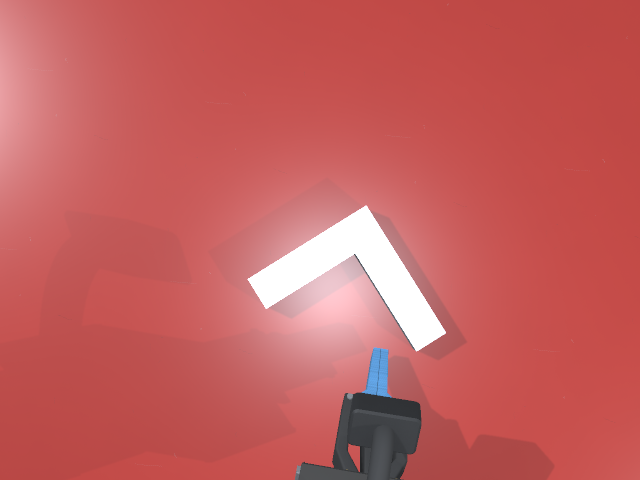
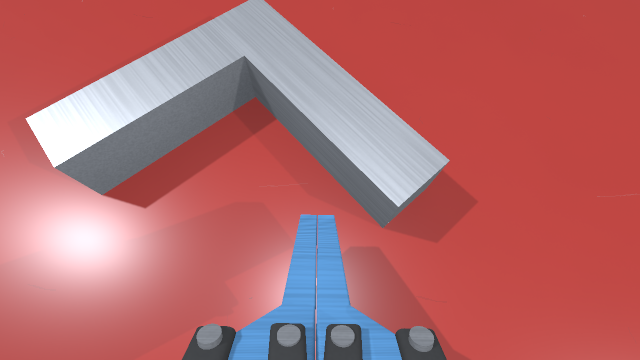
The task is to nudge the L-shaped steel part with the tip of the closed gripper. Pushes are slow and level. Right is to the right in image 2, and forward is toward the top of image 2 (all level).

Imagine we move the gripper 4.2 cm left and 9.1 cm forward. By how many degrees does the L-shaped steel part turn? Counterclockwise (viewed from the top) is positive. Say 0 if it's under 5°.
0

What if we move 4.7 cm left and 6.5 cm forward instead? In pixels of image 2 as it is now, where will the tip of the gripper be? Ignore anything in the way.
[211, 90]

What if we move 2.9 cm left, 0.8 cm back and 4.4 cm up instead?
[182, 221]

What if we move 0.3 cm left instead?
[309, 235]

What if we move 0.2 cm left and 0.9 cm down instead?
[311, 241]
